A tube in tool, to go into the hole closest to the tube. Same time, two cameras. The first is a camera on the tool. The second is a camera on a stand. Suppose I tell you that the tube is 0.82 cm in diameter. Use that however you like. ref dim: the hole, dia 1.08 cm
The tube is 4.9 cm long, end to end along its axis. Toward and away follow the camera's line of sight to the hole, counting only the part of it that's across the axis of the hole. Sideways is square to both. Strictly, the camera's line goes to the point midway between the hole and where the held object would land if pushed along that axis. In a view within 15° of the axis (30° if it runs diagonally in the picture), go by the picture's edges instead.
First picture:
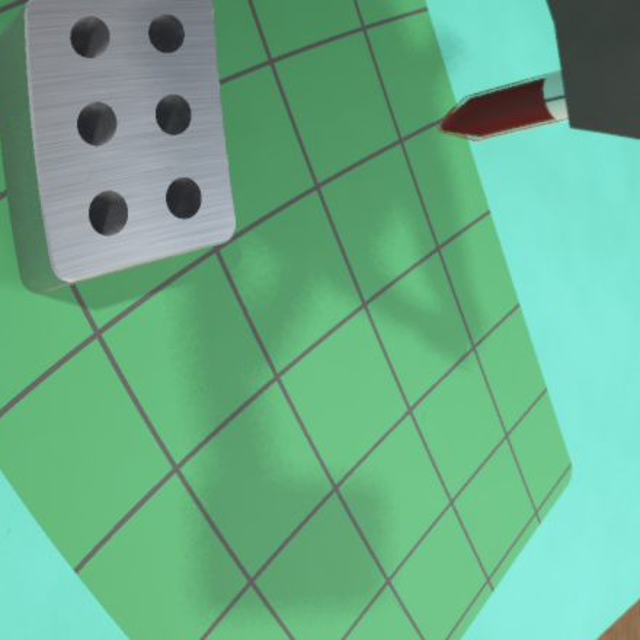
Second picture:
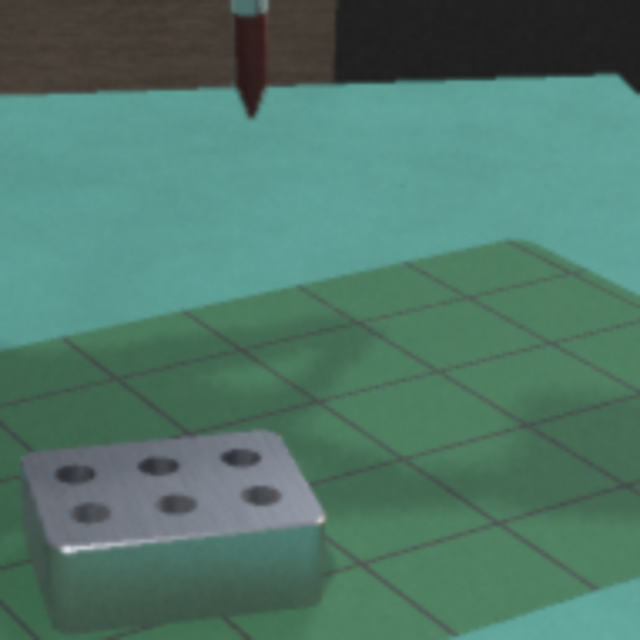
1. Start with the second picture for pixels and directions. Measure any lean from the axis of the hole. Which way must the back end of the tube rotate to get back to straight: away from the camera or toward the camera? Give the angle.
Away from the camera, 2°
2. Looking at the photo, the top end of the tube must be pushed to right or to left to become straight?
right
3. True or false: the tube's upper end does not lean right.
true
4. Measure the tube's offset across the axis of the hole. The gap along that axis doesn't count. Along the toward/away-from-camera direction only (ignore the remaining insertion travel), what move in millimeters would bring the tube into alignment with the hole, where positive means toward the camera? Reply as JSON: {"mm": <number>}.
{"mm": -1}
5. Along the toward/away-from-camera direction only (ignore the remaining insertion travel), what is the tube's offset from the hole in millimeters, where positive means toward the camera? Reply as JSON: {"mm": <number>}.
{"mm": 1}
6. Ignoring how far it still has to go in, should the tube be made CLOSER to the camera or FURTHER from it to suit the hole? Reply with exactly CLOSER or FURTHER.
FURTHER
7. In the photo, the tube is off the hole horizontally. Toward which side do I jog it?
The left side
